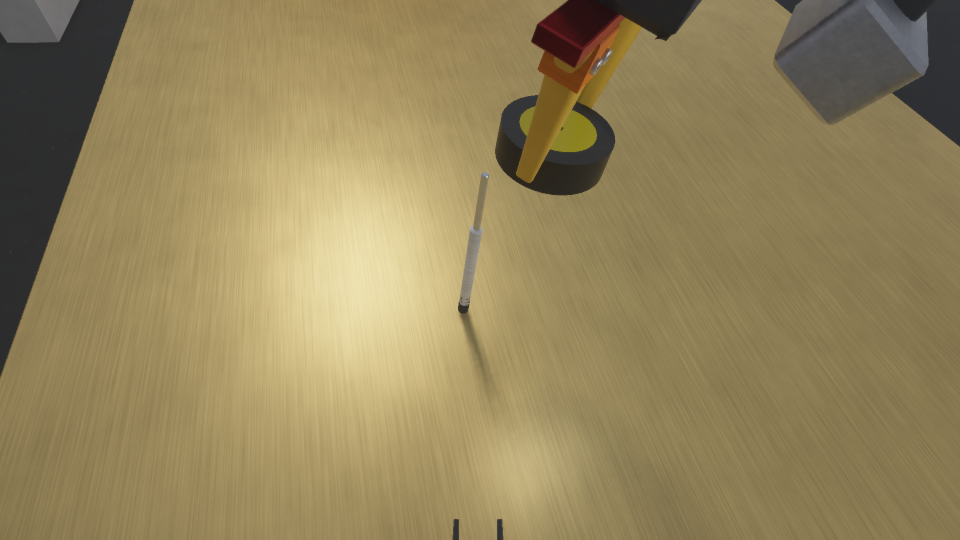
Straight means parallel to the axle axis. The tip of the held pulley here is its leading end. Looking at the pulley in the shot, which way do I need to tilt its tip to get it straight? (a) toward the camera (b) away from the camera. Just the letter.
b

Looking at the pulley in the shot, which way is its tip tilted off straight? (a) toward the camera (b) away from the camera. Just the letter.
a

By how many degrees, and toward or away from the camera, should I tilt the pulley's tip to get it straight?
1.6 degrees, away from the camera.

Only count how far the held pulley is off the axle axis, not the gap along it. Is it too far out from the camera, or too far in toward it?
Too far out from the camera, 13 mm.

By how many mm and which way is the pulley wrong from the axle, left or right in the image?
28 mm right

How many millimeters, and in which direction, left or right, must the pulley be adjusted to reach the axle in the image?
28 mm, left
